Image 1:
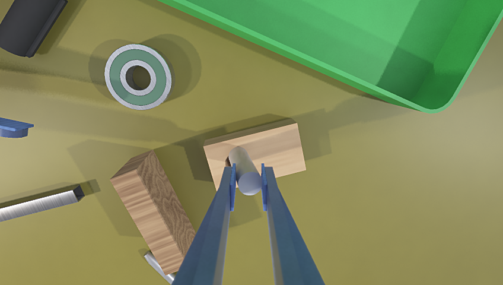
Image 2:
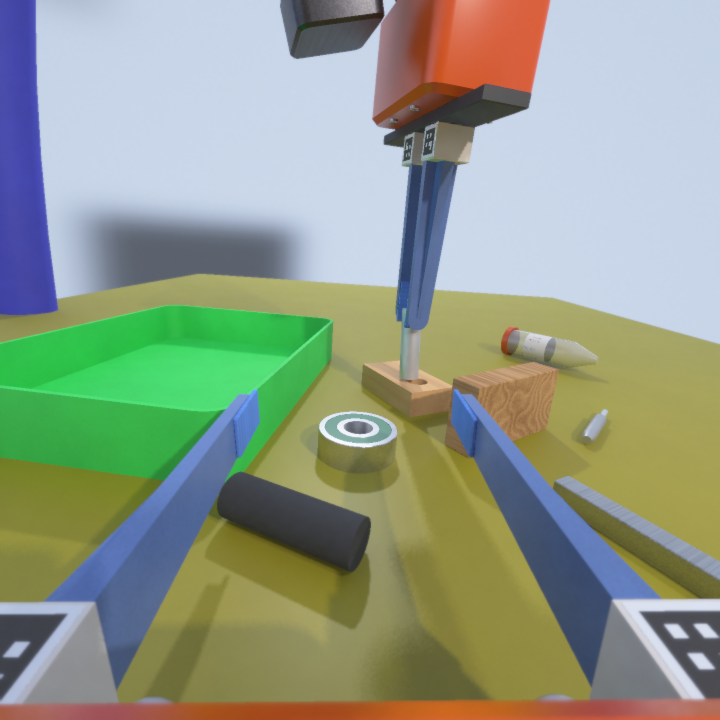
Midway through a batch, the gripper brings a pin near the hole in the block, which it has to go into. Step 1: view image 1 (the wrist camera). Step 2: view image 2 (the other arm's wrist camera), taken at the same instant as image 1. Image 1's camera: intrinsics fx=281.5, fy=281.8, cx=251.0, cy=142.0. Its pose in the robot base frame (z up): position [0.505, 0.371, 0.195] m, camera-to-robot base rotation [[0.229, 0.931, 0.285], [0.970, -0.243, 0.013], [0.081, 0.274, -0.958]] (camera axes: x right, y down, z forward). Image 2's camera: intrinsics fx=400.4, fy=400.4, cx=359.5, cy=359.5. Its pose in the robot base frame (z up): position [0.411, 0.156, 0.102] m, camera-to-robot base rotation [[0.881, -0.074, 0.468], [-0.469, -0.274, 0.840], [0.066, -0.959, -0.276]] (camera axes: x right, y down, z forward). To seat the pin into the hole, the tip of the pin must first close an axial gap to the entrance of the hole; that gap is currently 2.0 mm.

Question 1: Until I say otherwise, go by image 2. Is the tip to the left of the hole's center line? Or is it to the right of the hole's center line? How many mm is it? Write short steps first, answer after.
Tip at (408, 377), hole at (417, 381)
Gap along the axis ≈ 2.0 mm
Pushed straight in, it lands at (408, 380)
Its miss has a component of 8.7 px left
Scale that way ≈ 1.5 px/mm
Offset = 8.7 / 1.5 = 5.8 mm
Final answer: left, 5.8 mm

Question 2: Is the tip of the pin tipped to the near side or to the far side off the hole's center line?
near side

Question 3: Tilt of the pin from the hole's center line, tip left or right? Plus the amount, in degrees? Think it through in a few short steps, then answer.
Tip at (408, 377)
30 mm back along its center line: (410, 333)
If it were straight, that would be at (413, 334)
The difference has a component of 2.4 px left
At about 1.54 px/mm, that's 2.4 / 1.54 = 1.6 mm
Its rear end leans asin(1.6 / 30) = 3° that way, so its tip points right
Final answer: right, 3°

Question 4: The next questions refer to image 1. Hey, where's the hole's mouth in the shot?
(235, 163)

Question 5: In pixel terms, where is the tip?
(238, 156)

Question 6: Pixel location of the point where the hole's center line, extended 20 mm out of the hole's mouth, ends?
(236, 174)

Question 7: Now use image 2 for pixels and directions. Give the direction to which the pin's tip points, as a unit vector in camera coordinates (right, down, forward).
[-0.03, 0.98, 0.19]

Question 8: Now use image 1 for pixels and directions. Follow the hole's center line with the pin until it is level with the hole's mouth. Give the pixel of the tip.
(238, 155)

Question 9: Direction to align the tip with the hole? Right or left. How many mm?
left, 2.0 mm
